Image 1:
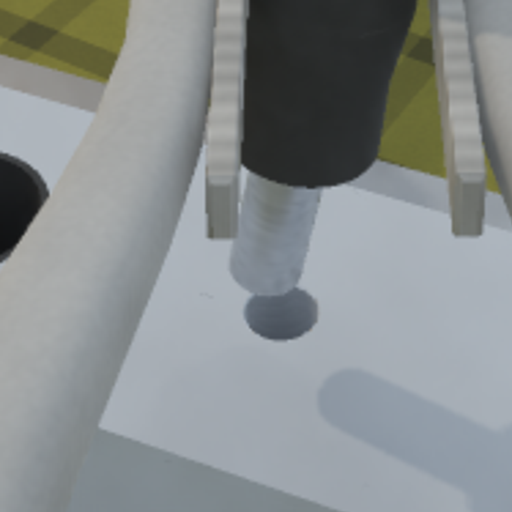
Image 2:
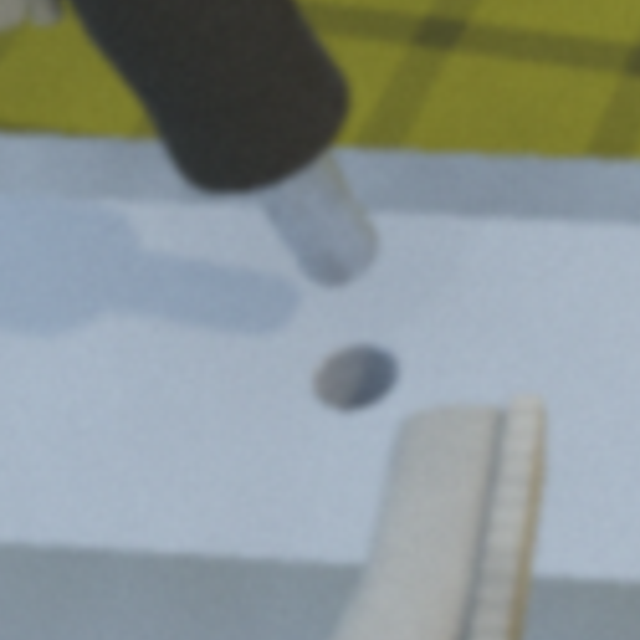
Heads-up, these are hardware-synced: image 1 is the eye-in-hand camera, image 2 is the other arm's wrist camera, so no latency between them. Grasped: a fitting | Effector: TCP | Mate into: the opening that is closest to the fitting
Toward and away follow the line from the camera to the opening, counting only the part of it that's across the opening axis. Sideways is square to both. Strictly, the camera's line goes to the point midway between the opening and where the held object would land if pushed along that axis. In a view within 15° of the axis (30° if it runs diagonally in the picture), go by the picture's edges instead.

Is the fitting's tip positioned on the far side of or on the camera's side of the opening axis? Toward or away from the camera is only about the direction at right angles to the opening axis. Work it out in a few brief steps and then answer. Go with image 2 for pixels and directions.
Image 2: lower end at (342, 255), opening at (355, 376)
Image 1: lower end at (264, 269), opening at (281, 310)
Let g be the gap along the axis, d the offset away from image 2's camera, and s the offset to the right in image 2
s ≈ 2.0 mm
In image 2 it looks 10.5 mm out along the axis: 0.67 g + 0.74 d = 10.5
In image 1 it looks 3.9 mm out along the axis: 0.7 g - 0.72 d - 0.04 s = 3.9
Solving: g = 10.5 mm, d = 4.7 mm
Final answer: far side
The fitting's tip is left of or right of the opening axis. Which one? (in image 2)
right
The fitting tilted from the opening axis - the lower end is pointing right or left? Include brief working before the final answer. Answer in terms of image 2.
Lower end at (342, 255)
30 mm back along its center line: (199, 21)
If it were straight, that would be at (265, 0)
The difference has a component of 69.6 px left
At about 13.0 px/mm, that's 69.6 / 13.0 = 5.4 mm
Its top leans asin(5.4 / 30) = 10° that way, so its lower end points right
Final answer: right
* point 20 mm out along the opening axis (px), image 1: (281, 160)
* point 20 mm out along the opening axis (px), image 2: (308, 224)
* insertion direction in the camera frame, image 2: [0.04, 0.71, 0.70]
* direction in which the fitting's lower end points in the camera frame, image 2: [0.21, 0.66, 0.72]
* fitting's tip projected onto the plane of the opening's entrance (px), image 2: (365, 332)
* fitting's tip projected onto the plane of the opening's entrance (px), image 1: (264, 347)
